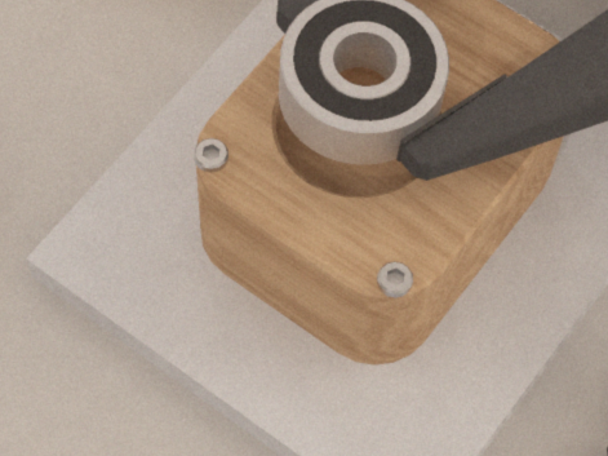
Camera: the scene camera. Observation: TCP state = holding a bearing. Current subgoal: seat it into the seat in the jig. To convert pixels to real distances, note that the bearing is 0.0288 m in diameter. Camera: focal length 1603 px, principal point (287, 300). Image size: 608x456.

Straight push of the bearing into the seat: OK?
Yes. It's lined up and straight, so push it straight in.
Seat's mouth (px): (357, 122)
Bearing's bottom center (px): (360, 93)
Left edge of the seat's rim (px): (276, 113)
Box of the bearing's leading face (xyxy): [278, 25, 441, 164]
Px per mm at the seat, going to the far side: 4.8
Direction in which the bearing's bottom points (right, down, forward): [-0.04, 0.42, 0.91]
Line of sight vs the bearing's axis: 33°
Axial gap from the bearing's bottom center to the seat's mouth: 9.9 mm
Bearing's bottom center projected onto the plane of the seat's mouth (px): (357, 122)
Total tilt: 1°
